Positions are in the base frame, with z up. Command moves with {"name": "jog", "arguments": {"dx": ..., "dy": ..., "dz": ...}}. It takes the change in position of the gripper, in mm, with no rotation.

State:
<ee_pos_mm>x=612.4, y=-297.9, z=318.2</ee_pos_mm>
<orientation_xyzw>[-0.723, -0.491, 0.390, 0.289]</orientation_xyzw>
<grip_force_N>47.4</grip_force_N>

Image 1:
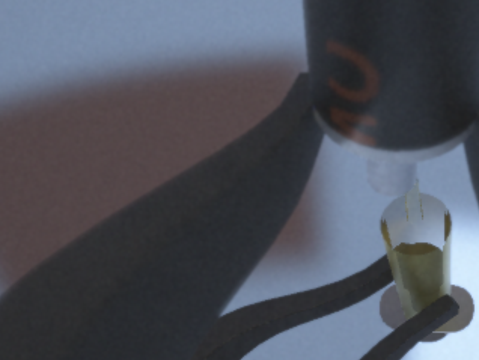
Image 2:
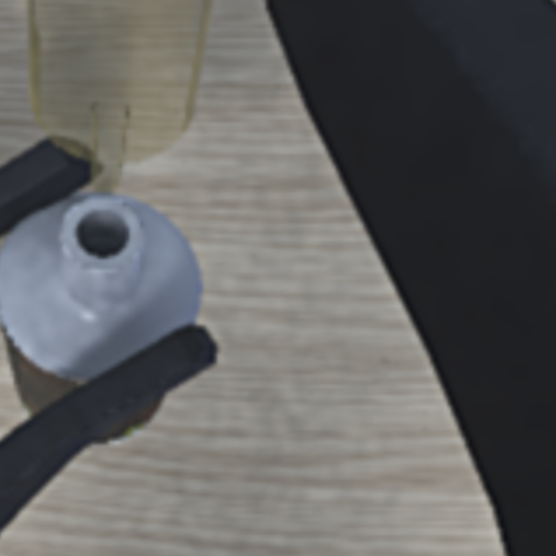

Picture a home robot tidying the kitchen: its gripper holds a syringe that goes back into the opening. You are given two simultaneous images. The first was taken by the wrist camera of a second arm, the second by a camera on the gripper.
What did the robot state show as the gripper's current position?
x=612.4, y=-297.9, z=318.2
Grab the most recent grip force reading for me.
47.4 N
